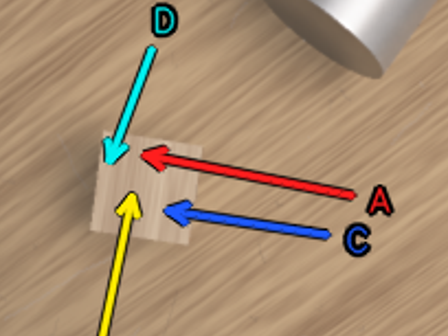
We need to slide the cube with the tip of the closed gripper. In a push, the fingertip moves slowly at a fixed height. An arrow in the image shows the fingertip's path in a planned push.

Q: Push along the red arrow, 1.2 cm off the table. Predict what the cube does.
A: It slides, and turns counterclockwise by about 25° (seen from above).
